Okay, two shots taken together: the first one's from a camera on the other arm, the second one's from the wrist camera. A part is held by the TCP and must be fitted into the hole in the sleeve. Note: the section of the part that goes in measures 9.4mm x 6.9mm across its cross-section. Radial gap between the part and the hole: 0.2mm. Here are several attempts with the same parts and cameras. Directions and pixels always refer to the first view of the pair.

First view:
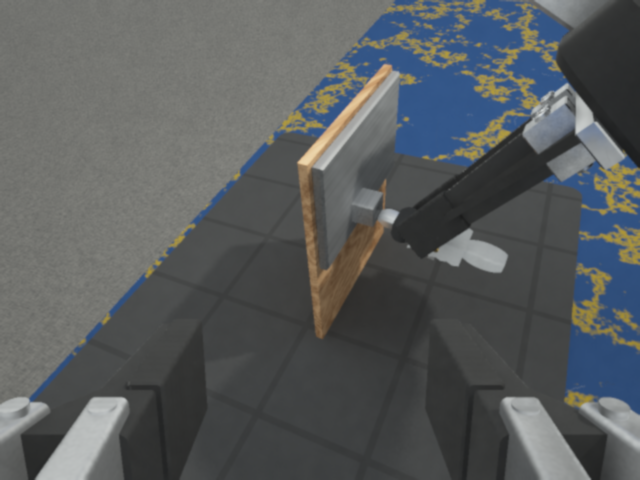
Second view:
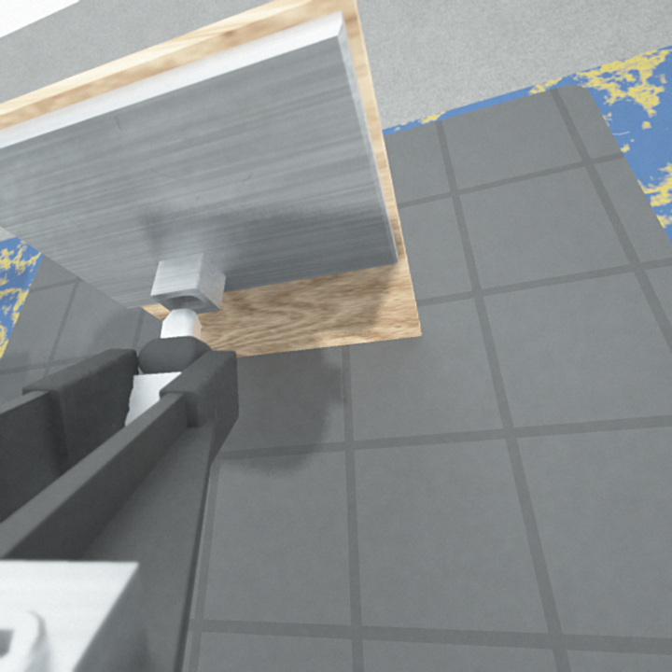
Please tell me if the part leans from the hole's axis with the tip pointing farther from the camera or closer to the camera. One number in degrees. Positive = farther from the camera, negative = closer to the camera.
-4

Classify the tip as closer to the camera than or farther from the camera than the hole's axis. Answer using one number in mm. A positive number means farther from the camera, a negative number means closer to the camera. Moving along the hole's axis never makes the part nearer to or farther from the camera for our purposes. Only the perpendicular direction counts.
0

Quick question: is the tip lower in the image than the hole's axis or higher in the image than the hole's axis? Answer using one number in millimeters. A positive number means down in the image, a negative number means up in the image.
2

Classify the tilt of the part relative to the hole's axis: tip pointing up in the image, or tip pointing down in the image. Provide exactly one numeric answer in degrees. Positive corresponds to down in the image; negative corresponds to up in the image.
-6
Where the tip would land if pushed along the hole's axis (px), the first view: [376, 214]
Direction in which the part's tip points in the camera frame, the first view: [-0.88, -0.38, 0.28]

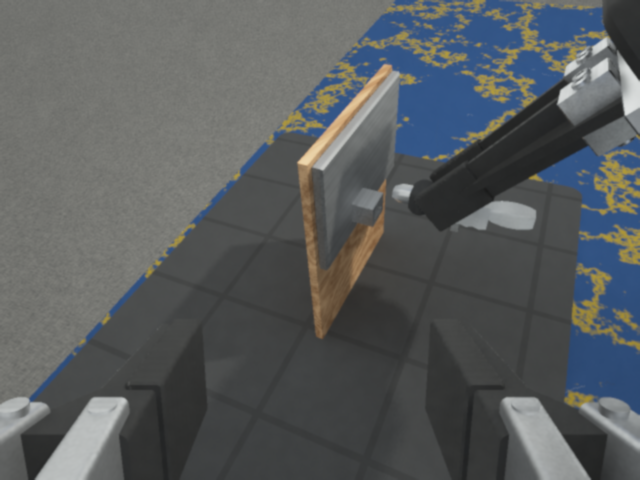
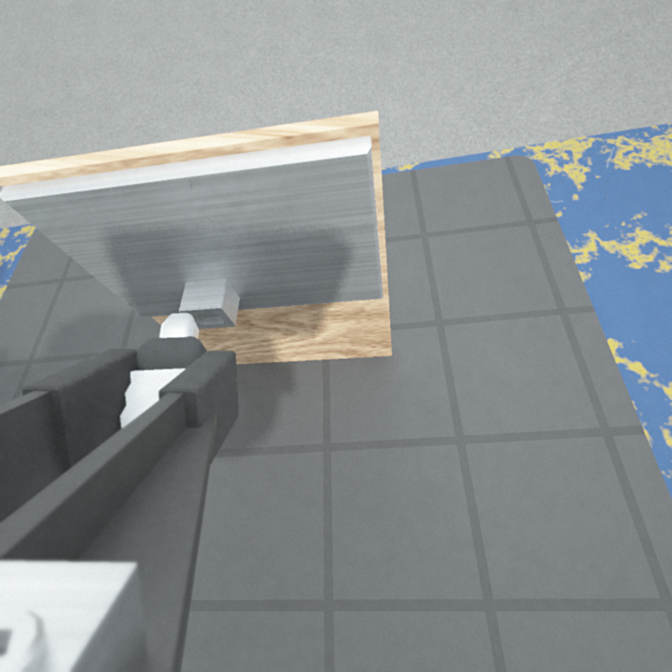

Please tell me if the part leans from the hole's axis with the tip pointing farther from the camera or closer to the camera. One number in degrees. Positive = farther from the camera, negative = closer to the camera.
-3

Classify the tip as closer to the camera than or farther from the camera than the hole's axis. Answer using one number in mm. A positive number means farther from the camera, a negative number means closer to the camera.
-9

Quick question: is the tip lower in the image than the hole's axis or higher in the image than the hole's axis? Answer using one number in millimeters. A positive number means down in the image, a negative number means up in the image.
-11

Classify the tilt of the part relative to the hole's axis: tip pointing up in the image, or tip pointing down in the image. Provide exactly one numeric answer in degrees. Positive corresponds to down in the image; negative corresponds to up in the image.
3
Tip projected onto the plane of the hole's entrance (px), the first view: [379, 187]
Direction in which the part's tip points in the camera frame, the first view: [-0.92, -0.23, 0.31]

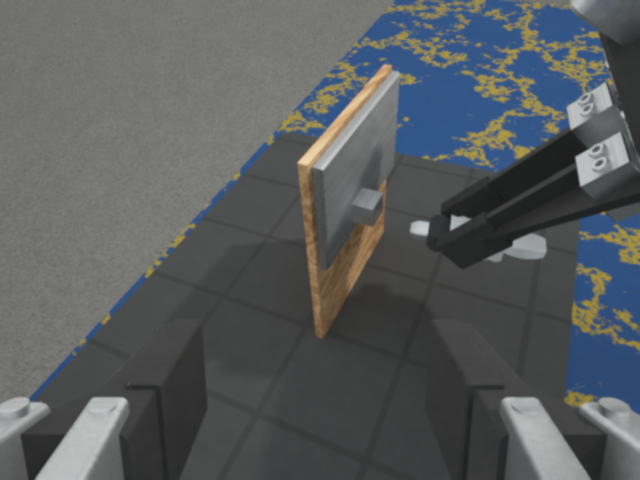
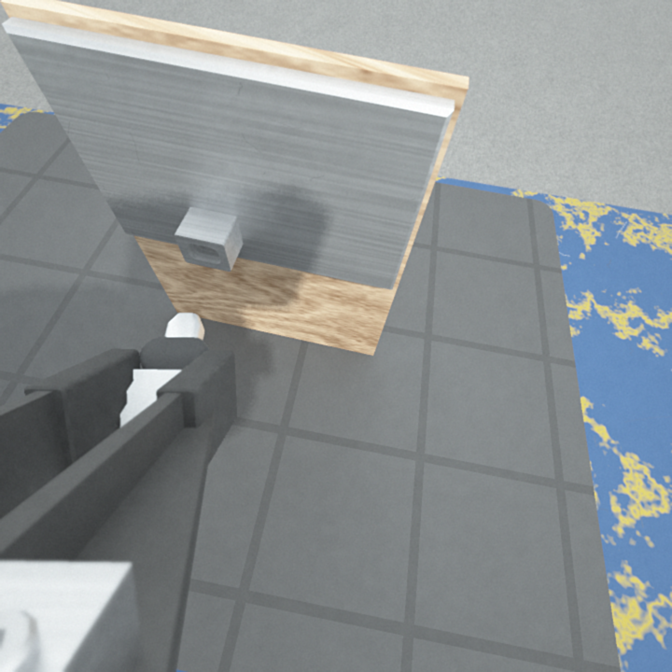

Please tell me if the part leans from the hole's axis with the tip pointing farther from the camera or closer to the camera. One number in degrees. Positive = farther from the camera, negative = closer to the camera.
-9

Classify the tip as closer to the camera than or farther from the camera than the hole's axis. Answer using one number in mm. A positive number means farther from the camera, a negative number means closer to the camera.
5

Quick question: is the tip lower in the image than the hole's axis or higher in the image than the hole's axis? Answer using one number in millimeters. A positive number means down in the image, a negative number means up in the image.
5

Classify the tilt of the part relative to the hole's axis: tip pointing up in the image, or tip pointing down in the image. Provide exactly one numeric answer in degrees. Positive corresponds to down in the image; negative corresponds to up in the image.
7
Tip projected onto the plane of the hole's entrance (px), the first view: [378, 220]
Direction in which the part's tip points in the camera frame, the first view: [-0.97, -0.15, 0.21]

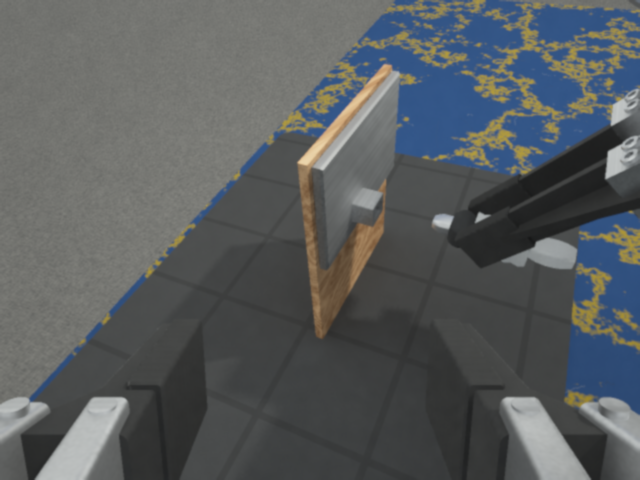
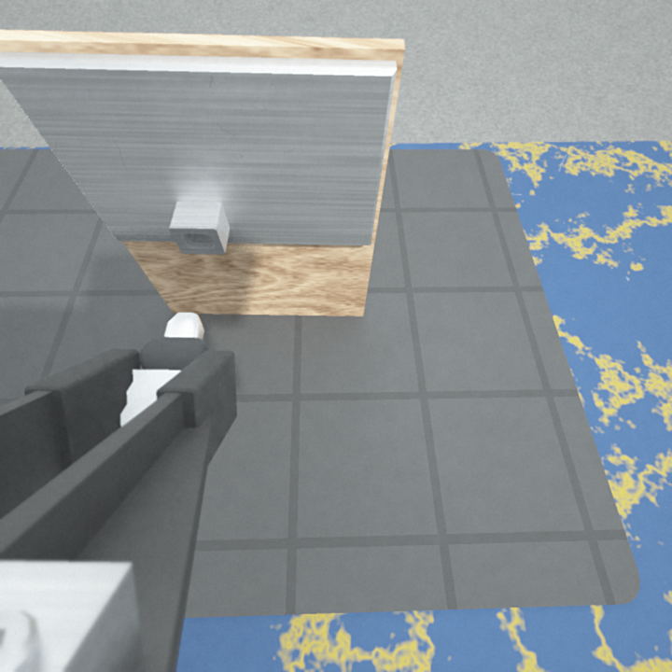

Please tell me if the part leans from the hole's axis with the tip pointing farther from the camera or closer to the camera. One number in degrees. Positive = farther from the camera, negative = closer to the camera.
0

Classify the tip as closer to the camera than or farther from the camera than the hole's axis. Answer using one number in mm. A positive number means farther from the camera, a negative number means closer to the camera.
2

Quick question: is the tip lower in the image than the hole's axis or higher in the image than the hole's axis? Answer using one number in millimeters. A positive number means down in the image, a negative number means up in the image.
-2

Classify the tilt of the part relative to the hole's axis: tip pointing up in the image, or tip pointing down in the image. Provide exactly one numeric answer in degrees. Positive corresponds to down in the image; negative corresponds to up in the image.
0
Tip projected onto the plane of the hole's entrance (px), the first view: [379, 207]
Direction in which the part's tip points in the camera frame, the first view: [-0.90, -0.28, 0.35]
